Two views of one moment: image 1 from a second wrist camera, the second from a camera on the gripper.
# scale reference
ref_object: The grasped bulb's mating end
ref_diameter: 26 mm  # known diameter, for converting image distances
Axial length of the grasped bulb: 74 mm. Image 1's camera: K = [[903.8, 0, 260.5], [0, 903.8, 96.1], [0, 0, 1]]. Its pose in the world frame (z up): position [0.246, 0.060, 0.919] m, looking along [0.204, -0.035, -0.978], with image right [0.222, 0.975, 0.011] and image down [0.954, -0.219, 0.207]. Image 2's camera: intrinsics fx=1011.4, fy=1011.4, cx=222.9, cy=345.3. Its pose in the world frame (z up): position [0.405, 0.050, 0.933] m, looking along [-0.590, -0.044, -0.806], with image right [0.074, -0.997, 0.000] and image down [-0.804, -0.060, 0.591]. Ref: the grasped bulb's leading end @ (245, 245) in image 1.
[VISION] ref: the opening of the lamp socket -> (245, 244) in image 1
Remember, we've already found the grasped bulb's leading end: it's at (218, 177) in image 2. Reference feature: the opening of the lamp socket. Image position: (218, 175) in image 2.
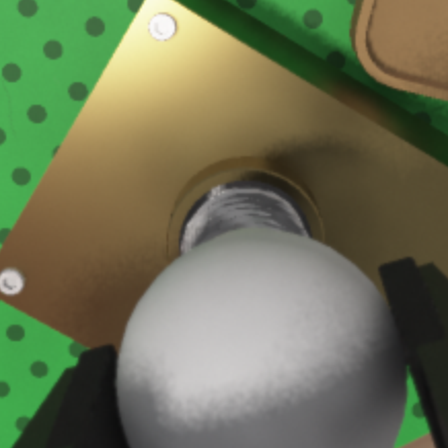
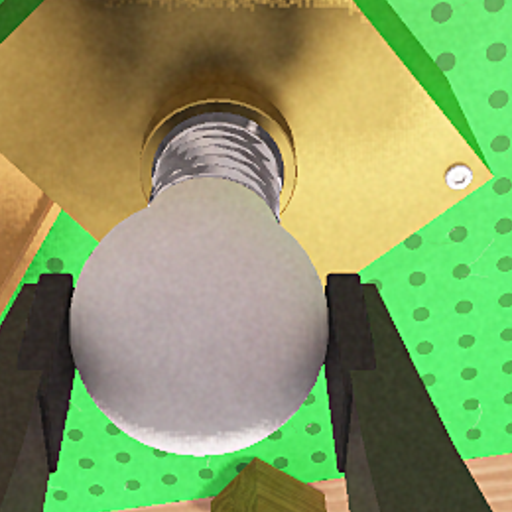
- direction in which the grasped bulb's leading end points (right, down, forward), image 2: [0.05, -0.59, 0.81]
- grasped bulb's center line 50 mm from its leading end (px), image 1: (260, 364)
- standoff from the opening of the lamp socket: 0.8 mm
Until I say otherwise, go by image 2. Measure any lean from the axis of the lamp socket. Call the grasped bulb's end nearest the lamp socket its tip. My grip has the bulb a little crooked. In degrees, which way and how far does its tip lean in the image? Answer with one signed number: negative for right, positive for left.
-3°
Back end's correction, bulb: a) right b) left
a
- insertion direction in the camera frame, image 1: [-0.01, -0.21, 0.98]
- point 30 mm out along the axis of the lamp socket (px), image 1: (244, 308)
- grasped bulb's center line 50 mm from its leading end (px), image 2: (200, 315)
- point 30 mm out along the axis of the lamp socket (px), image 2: (217, 250)
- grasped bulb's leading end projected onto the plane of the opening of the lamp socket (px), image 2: (218, 175)
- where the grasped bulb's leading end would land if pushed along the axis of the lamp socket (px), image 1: (245, 244)
